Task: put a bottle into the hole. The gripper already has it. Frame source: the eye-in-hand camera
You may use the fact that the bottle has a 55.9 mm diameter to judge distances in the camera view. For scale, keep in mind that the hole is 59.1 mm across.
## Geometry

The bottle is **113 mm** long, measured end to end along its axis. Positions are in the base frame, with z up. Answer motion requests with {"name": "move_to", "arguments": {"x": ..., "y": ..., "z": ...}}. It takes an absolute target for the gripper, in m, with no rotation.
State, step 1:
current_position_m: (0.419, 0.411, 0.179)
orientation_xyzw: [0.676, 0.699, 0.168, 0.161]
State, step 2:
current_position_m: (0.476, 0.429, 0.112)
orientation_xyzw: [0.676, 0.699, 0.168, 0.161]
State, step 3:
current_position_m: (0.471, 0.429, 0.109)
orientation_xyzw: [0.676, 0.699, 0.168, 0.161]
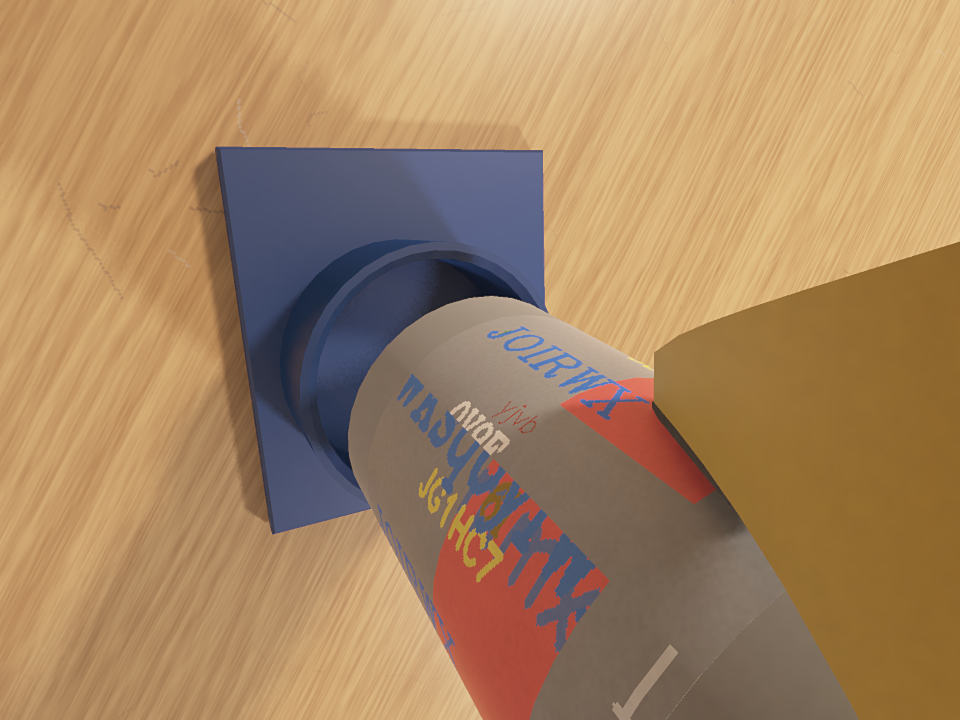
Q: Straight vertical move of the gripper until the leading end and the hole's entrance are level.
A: {"name": "move_to", "arguments": {"x": 0.471, "y": 0.429, "z": 0.095}}

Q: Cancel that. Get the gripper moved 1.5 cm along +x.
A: {"name": "move_to", "arguments": {"x": 0.486, "y": 0.429, "z": 0.109}}

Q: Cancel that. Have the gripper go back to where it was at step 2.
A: {"name": "move_to", "arguments": {"x": 0.476, "y": 0.429, "z": 0.112}}
